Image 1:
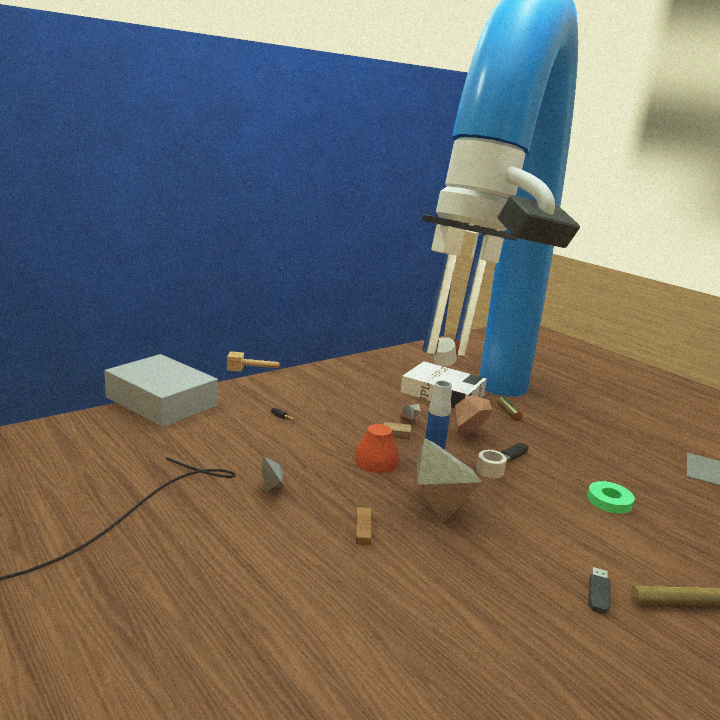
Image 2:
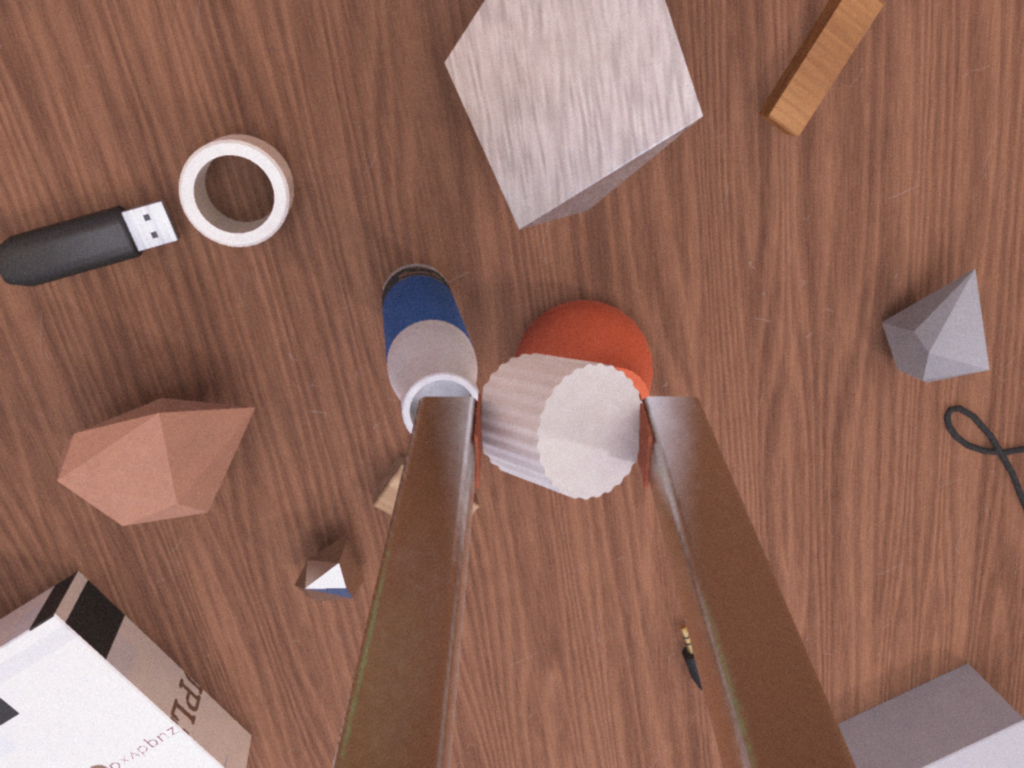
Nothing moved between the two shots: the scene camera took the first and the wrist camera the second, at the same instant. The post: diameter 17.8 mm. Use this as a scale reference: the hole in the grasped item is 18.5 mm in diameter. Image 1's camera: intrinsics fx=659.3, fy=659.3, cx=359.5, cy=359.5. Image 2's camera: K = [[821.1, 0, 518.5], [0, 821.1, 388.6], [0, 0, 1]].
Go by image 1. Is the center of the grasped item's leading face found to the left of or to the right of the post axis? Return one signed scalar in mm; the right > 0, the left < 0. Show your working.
Leading end at x=445, y=358, post at x=443, y=383
Gap along the axis ≈ 34.1 mm
Pushed straight on, it lands at x=440, y=390
Its miss has a component of 1.7 px to the left
Scale that way ≈ 0.99 px/mm
Offset = 1.7 / 0.99 = 1.7 mm
Final answer: -1.7

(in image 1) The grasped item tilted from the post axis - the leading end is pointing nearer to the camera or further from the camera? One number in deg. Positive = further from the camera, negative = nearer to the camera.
+24

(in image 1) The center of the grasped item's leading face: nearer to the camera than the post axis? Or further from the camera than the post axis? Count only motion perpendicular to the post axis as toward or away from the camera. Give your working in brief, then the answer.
Image 1: leading end at x=445, y=358, post at x=443, y=383
Image 2: leading end at x=528, y=414, post at x=442, y=410
Let g be the gap along the axis, d the offset away from image 1's camera, and s the offset to the right in image 1
s ≈ -1.7 mm
In image 1 it looks 24.7 mm out along the axis: 0.93 g + 0.38 d = 24.7
In image 2 it looks 14.9 mm across the axis (right is positive): -0.76 d - 0.65 s = 14.9
Solving: g = 34.0 mm, d = -18.2 mm
Final answer: nearer

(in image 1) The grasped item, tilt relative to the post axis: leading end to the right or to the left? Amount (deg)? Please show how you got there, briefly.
Leading end at x=445, y=358
10 mm back along its center line: x=444, y=351
If it were straight, that would be at x=446, y=349
The difference has a component of 1.9 px to the left
At about 1.02 px/mm, that's 1.9 / 1.02 = 1.9 mm
Its back end leans asin(1.9 / 10) = 11° that way, so its leading end points to the right
Final answer: right, 11°
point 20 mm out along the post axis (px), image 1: x=446, y=365
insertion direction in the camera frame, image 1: [-0.08, 0.93, 0.36]
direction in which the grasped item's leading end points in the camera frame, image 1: [0.17, 0.72, 0.67]
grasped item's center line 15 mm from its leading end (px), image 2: x=579, y=428
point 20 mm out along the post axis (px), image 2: x=451, y=449
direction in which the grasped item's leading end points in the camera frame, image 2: [-0.55, -0.12, 0.83]
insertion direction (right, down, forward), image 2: [-0.17, -0.37, 0.91]
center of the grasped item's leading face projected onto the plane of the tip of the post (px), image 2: x=499, y=353

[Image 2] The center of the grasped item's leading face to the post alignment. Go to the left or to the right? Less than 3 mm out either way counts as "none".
left

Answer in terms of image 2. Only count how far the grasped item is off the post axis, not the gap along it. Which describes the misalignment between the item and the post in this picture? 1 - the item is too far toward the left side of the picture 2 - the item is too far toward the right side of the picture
2
